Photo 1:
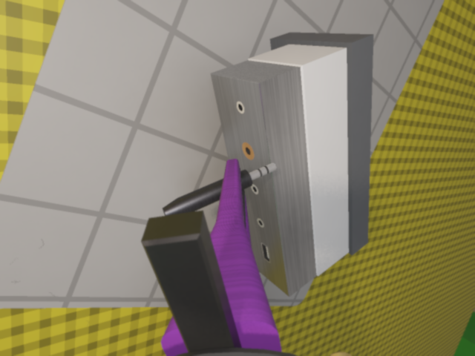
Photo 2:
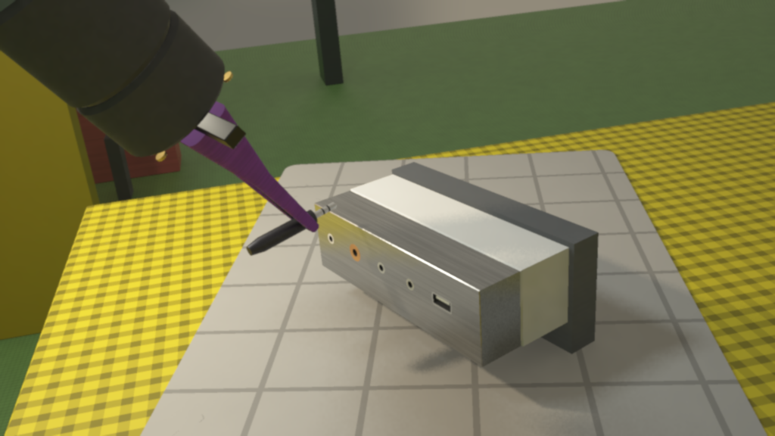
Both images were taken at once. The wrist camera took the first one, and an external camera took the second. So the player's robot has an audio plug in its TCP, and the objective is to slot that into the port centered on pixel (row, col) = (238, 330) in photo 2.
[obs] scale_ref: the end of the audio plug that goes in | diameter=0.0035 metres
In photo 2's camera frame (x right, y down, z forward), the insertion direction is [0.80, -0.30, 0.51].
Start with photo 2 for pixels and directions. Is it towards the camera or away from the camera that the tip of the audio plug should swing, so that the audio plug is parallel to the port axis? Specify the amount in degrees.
away, 4°

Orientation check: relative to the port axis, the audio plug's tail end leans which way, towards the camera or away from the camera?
away

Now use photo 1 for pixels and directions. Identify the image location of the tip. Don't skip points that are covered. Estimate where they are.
[274, 166]

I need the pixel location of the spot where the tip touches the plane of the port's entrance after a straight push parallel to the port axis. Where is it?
[285, 160]

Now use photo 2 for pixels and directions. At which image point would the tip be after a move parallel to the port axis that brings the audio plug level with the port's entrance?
[345, 201]

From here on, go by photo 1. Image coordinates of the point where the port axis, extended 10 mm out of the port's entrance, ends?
[223, 114]

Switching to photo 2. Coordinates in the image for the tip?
[335, 204]

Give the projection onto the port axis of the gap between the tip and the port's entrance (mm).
6.4 mm

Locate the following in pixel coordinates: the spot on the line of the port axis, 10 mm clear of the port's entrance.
[315, 244]

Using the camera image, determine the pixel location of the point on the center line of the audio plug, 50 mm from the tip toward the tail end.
[253, 248]

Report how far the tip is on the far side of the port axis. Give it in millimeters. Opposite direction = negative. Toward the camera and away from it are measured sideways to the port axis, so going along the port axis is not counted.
-31.2

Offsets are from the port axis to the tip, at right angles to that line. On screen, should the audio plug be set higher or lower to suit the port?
lower

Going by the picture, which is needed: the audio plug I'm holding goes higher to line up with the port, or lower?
lower

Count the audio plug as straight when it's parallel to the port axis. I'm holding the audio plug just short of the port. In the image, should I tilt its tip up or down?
Down

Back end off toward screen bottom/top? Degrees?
Toward screen bottom, 8°

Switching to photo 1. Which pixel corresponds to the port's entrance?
[240, 107]
